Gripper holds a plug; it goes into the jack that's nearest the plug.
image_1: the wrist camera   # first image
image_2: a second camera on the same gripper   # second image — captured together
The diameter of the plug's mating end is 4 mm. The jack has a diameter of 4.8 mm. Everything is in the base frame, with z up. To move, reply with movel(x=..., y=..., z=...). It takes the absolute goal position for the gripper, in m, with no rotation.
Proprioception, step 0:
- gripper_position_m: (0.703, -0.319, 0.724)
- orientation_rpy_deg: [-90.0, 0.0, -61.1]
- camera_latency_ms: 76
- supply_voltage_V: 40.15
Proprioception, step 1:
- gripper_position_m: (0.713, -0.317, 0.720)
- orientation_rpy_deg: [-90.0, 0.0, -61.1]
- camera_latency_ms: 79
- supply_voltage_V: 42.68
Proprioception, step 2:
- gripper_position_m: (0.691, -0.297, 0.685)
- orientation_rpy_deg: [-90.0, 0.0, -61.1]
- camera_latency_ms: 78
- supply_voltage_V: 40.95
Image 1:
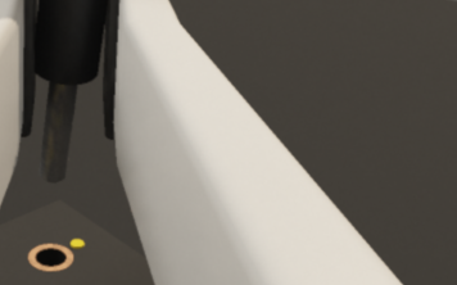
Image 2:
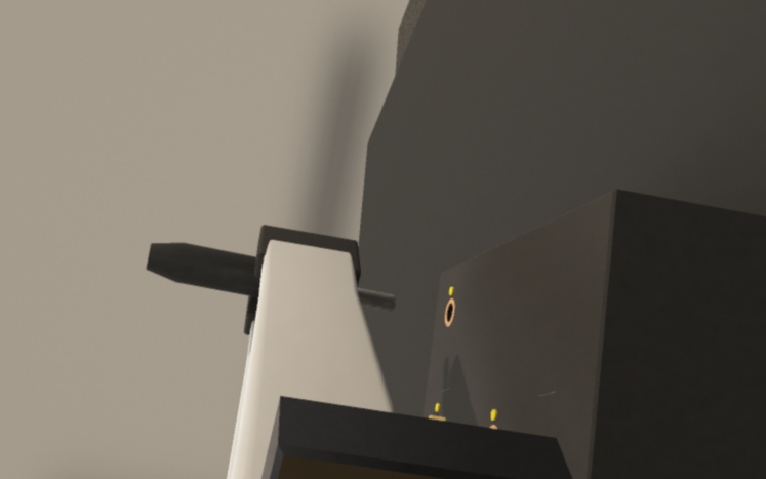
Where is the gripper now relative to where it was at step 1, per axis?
(-0.022, 0.020, -0.035)

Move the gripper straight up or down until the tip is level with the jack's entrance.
movel(x=0.691, y=-0.297, z=0.671)
